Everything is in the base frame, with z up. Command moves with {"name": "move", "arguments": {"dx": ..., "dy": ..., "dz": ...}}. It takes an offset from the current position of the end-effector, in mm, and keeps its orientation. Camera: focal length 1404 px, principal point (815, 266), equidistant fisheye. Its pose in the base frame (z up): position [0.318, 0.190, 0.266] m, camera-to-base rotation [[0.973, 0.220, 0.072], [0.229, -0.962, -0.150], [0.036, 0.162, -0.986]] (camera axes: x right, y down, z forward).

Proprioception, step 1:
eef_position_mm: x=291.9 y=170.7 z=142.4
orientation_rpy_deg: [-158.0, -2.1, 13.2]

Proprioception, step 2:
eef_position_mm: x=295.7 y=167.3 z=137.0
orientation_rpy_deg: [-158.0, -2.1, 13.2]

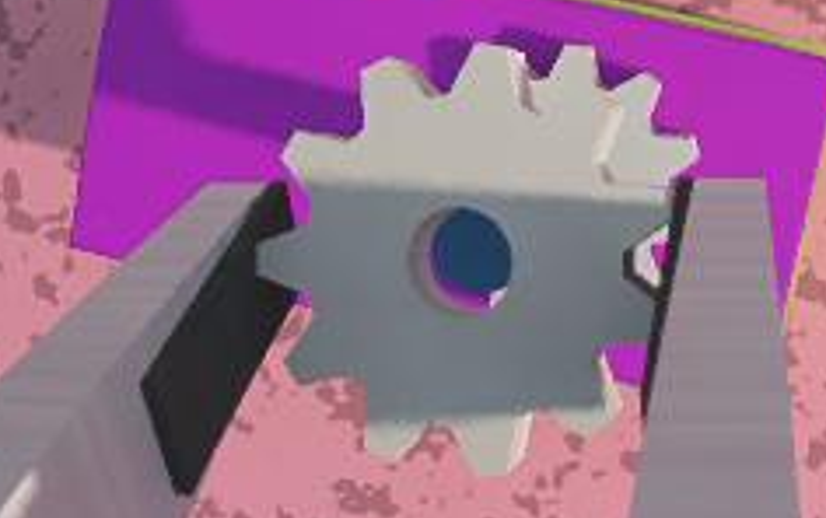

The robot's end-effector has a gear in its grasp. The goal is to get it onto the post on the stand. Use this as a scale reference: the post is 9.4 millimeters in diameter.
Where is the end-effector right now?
x=295.7 y=167.3 z=137.0
